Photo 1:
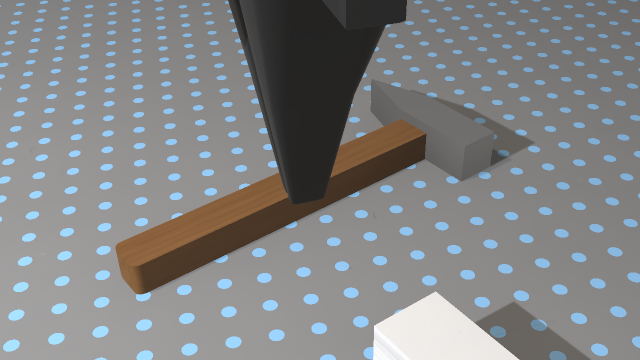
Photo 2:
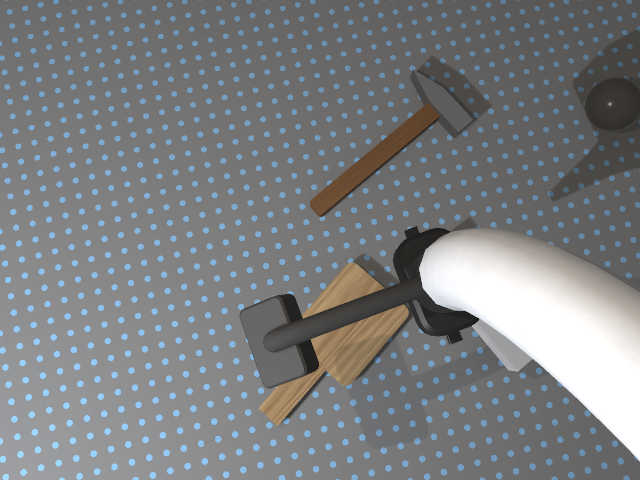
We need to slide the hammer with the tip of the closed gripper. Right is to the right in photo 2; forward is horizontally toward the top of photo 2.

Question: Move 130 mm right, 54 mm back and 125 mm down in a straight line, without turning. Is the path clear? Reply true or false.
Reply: false
